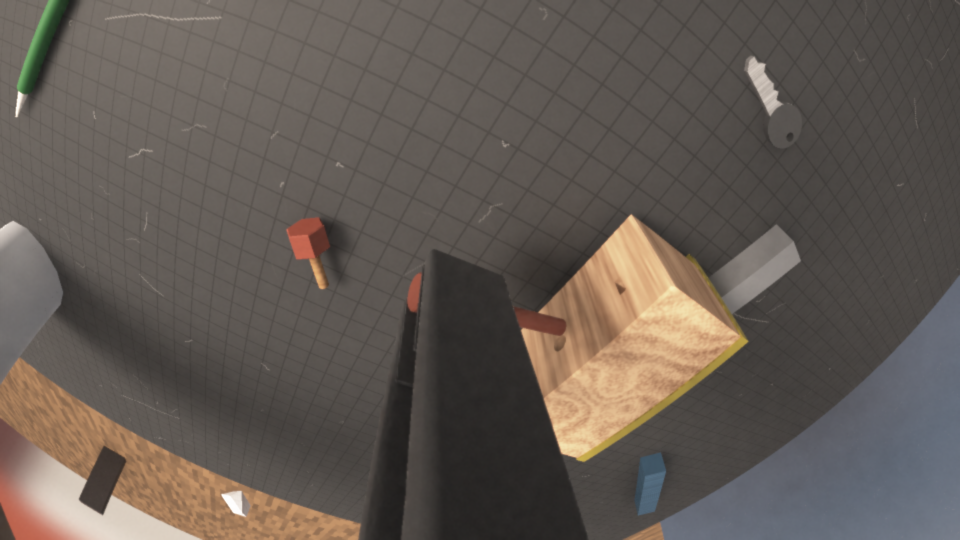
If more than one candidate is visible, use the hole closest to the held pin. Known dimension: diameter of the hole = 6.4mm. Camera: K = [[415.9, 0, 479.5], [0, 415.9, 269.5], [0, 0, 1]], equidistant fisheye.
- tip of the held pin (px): [560, 327]
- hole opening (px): [559, 343]
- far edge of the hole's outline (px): [555, 340]
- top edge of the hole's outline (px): [563, 335]
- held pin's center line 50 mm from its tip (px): [432, 295]
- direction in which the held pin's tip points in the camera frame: [0.85, 0.25, 0.47]
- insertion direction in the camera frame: [0.83, 0.44, 0.33]
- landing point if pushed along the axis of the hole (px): [566, 330]
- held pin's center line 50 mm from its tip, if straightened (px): [436, 263]
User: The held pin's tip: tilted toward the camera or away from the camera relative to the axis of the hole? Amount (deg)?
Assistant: away, 9 deg
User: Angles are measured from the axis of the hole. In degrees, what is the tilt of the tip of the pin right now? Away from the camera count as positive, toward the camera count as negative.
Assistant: +9°
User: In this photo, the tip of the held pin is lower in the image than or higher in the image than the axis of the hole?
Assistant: higher
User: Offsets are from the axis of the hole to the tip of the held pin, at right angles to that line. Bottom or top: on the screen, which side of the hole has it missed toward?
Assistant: top
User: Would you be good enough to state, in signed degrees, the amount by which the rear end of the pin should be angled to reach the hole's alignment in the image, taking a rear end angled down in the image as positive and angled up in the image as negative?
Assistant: -10°
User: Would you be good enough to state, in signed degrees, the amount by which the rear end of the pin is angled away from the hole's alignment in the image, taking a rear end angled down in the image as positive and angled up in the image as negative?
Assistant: +10°
